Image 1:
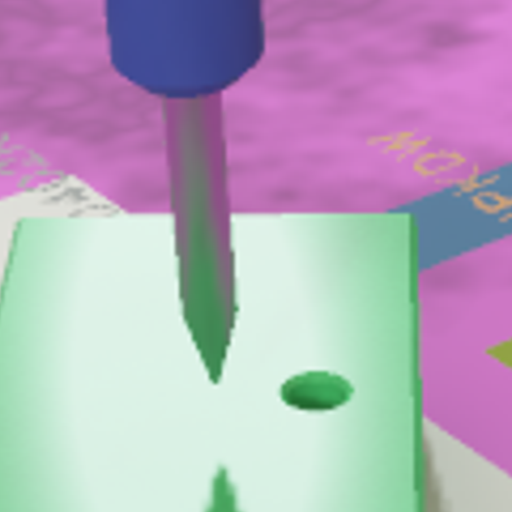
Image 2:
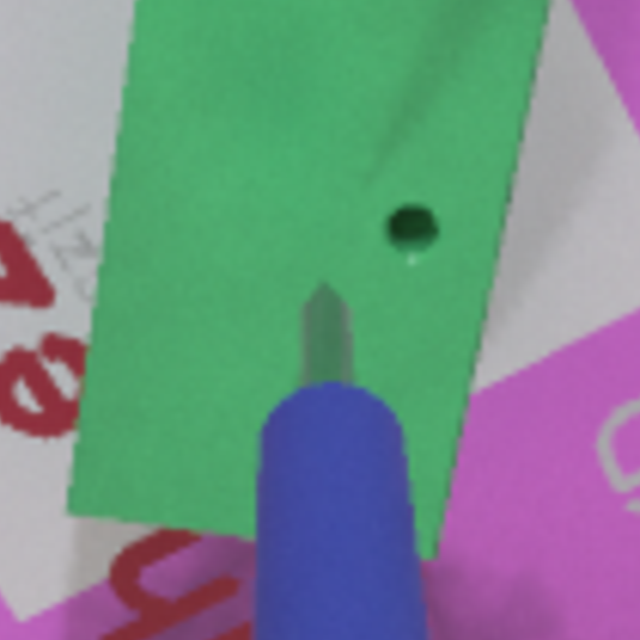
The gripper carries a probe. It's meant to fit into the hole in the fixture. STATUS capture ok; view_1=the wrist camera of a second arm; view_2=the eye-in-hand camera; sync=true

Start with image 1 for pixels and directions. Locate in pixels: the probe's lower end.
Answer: (215, 381)

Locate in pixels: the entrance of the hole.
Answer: (316, 391)

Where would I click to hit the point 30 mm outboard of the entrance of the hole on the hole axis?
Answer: (310, 127)

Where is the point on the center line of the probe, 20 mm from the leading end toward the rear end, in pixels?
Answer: (200, 208)

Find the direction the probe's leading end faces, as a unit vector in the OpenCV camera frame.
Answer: [0.07, 0.76, 0.65]

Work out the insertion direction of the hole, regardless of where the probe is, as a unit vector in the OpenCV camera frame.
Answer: [0.04, 0.78, 0.62]

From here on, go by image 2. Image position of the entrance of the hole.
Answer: (412, 232)

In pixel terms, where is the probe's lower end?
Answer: (323, 283)

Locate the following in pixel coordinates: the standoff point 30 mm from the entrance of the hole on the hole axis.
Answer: (442, 345)

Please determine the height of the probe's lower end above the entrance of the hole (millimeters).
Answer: 5

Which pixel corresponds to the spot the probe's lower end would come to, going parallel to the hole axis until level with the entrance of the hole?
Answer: (321, 266)

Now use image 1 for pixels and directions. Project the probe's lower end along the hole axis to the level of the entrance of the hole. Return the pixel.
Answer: (217, 422)

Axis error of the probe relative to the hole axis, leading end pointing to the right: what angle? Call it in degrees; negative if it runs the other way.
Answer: 2

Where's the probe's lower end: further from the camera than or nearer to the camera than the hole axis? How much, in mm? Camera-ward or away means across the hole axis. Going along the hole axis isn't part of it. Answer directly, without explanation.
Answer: 5 mm nearer

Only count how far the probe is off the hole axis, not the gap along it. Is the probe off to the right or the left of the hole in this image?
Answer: The left

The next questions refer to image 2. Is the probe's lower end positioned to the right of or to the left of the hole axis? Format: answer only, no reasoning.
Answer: Left

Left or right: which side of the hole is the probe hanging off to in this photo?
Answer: left

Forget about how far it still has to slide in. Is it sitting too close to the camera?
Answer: No

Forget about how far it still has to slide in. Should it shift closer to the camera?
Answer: Yes
